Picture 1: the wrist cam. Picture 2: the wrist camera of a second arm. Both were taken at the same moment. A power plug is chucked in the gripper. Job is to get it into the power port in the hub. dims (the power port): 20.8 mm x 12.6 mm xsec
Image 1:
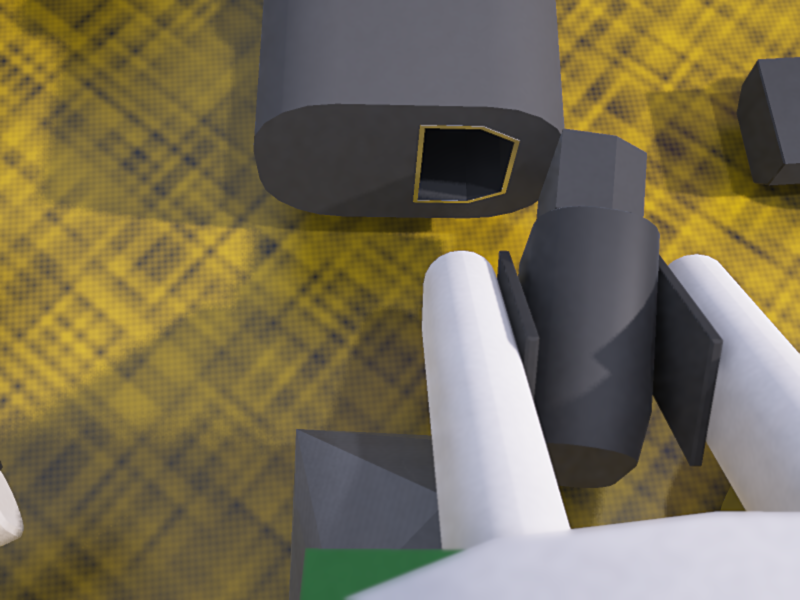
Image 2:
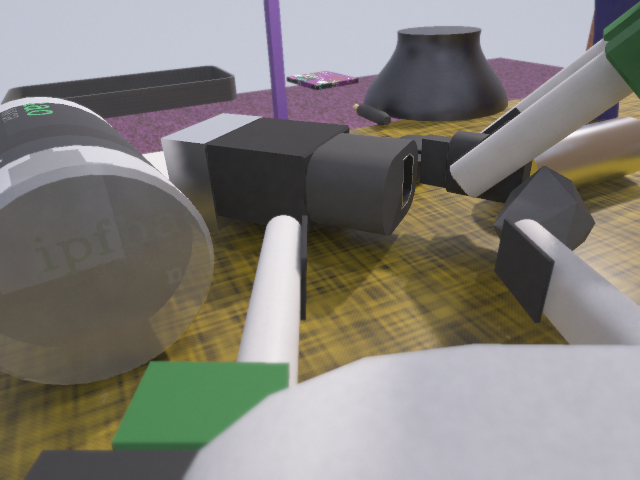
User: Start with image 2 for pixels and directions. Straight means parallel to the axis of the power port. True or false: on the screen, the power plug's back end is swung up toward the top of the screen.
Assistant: False
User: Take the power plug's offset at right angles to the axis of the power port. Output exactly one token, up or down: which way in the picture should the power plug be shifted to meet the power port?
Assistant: down
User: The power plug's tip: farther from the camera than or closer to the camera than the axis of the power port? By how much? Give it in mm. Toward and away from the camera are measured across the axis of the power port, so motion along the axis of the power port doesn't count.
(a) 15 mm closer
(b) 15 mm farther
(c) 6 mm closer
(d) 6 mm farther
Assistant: b
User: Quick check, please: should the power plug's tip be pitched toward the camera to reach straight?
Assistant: Yes
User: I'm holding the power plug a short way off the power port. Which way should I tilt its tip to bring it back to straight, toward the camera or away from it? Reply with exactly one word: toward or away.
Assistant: toward
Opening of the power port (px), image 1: [464, 167]
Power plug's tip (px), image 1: [591, 171]
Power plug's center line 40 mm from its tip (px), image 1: [570, 449]
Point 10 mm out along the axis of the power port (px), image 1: [465, 229]
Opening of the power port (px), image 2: [407, 179]
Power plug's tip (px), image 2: [426, 157]
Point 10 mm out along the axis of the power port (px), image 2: [431, 182]
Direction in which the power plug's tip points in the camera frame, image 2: [-0.83, -0.24, 0.51]
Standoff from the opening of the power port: 3 mm
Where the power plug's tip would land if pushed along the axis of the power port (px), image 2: [420, 156]
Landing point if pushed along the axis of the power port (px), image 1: [590, 154]
